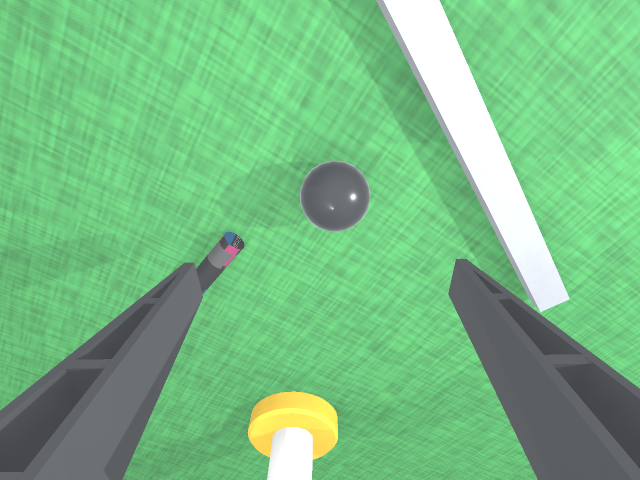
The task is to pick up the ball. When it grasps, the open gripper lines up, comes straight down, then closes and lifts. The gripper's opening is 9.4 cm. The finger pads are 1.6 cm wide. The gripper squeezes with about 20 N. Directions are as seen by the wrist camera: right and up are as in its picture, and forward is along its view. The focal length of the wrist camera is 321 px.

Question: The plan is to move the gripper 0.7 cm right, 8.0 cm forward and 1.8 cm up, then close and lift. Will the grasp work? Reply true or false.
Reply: false
